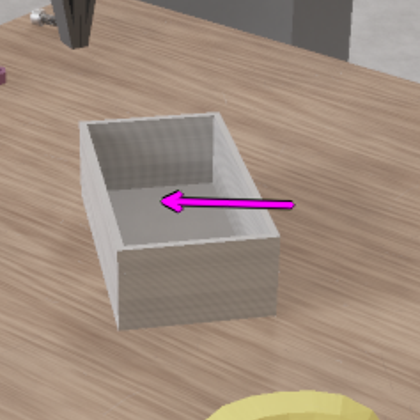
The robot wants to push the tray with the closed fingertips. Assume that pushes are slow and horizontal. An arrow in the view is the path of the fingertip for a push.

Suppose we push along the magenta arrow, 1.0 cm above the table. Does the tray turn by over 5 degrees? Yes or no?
Yes
